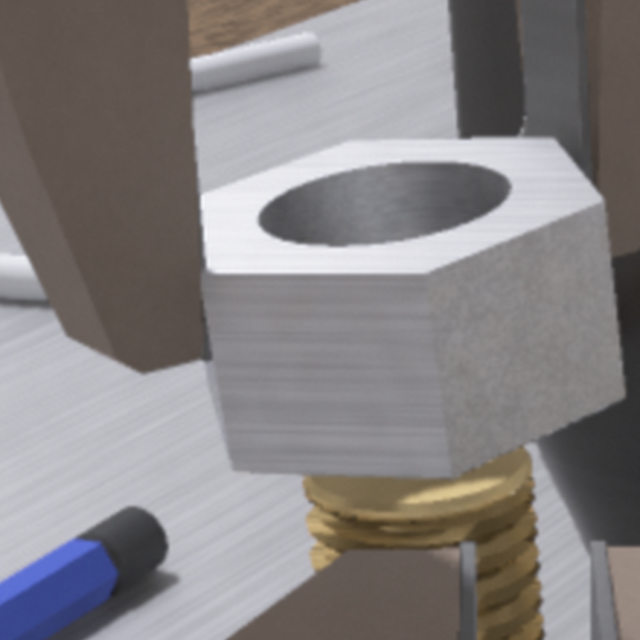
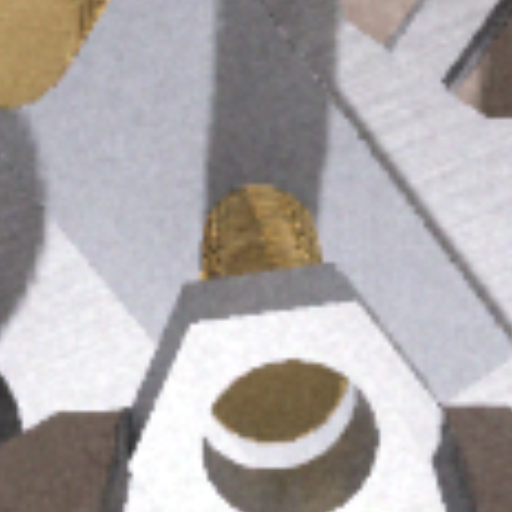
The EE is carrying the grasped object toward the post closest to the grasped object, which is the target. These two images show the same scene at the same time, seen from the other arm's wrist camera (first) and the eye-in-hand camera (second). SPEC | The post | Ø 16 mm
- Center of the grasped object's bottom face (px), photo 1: [411, 396]
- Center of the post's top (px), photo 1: [417, 462]
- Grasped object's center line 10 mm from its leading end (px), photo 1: [391, 254]
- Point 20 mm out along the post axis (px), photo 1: [393, 172]
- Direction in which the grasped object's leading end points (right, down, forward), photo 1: [0.12, 0.91, 0.40]
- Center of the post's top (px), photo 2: [272, 377]
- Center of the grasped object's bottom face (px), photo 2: [274, 393]
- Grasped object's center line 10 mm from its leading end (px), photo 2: [285, 429]
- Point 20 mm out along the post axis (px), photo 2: [280, 452]
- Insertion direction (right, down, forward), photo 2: [-0.02, -0.33, 0.94]
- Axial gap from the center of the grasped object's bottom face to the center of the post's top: 5 mm
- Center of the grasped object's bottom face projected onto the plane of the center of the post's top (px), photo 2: [272, 377]
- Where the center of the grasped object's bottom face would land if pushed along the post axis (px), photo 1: [417, 462]

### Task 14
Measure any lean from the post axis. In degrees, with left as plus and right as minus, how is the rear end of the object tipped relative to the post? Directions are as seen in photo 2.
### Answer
-4°

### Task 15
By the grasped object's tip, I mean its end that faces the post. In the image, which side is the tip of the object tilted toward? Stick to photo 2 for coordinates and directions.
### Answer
Left

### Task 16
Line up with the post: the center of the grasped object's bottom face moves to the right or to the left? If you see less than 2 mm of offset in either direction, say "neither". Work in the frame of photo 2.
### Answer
neither
